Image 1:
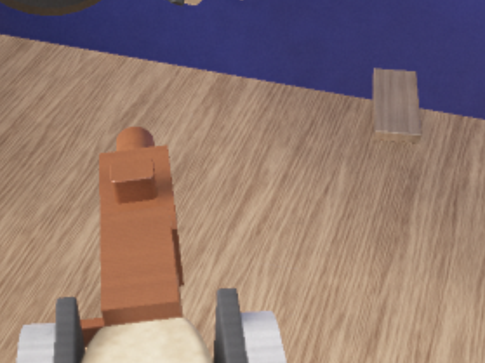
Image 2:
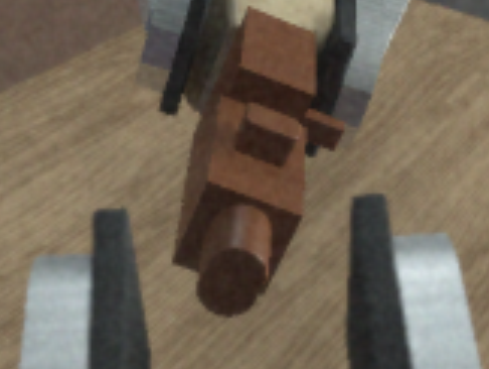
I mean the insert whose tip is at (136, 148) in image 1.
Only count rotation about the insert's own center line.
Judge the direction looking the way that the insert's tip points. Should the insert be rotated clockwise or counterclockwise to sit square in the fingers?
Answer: Clockwise
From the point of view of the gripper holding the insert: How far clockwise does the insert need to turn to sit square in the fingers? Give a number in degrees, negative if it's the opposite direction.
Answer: 5
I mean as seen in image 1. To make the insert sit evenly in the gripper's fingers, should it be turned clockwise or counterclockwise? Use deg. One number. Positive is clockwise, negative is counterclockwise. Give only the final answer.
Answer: 5
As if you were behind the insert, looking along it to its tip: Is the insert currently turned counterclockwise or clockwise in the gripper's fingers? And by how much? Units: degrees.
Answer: 5 degrees counterclockwise
